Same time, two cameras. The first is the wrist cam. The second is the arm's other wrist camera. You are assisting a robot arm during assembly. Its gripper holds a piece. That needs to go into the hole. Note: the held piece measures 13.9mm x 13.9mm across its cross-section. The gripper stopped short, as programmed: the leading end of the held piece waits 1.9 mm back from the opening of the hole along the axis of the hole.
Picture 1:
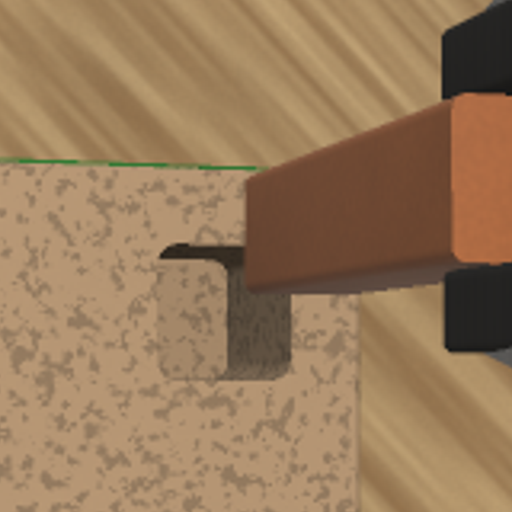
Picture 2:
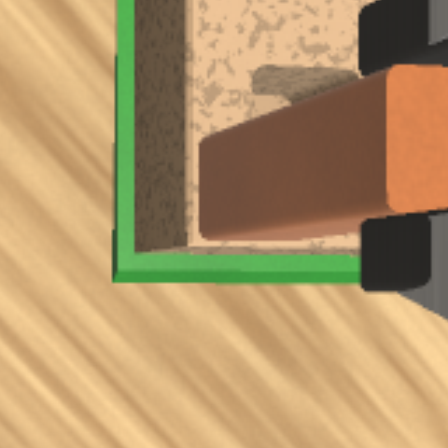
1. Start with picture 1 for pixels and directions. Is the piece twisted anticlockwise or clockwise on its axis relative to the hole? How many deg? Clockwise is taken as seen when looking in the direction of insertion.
0.0°
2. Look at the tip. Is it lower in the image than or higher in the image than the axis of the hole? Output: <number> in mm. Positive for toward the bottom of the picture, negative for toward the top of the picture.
-9.1
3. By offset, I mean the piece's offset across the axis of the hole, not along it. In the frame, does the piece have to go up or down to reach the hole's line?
It has to go down in the frame.
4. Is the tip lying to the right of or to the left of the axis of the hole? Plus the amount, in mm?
8.8 mm right
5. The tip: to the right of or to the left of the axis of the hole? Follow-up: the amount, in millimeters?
8.8 mm right
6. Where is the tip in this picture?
(302,235)
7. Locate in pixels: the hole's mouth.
(224,312)
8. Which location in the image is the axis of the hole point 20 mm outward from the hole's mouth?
(269,307)
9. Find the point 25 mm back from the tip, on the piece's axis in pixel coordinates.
(367,219)
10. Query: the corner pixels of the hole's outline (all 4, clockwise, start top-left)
(157,243), (290,246), (290,380), (157,381)
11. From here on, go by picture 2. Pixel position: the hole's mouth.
(307,124)
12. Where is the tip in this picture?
(249,188)
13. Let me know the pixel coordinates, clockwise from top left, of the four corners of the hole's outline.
(251,63), (362,69), (362,184), (251,181)
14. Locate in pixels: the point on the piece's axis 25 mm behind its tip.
(308,175)
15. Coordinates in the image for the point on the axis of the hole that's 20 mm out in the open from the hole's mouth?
(357,108)
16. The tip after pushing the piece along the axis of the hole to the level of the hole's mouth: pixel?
(245,189)
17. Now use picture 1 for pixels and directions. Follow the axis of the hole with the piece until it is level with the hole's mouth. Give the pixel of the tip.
(297,236)
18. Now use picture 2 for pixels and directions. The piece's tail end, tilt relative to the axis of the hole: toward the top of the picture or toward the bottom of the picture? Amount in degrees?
0.0°
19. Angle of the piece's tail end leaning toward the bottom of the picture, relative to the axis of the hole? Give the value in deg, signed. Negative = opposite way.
0.0
